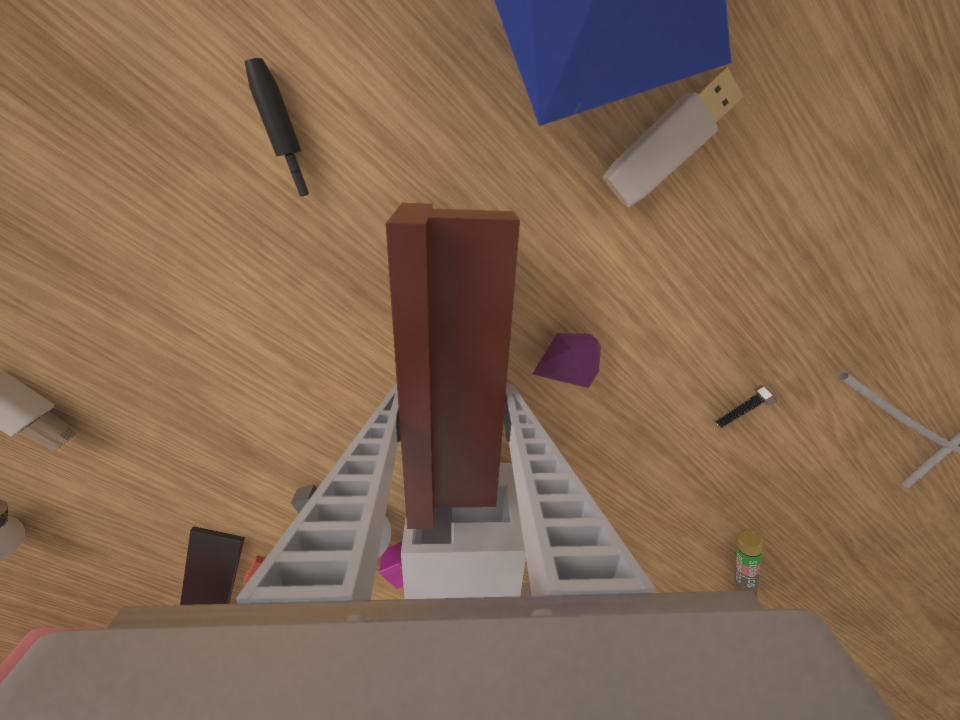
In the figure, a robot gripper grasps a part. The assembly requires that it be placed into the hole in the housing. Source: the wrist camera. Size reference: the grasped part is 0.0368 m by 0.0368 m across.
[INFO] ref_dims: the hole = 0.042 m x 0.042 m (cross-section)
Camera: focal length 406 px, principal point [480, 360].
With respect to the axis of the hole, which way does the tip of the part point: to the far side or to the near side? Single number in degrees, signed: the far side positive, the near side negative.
0
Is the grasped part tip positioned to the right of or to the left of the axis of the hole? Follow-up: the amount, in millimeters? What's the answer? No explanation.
Left, 5 mm
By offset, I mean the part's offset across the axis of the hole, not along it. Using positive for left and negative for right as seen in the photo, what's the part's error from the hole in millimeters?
+5 mm
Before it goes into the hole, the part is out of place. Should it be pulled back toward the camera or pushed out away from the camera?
Pushed out
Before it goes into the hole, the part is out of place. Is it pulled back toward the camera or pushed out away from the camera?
Pulled back
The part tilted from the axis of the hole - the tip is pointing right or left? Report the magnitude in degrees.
0 deg
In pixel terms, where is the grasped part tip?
[453, 493]
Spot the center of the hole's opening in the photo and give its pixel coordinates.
[463, 502]
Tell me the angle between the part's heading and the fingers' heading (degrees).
90 deg
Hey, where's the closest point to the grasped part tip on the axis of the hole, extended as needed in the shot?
[464, 484]
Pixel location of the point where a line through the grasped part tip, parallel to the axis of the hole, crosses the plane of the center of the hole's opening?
[453, 511]
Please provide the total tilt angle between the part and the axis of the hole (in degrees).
0 deg
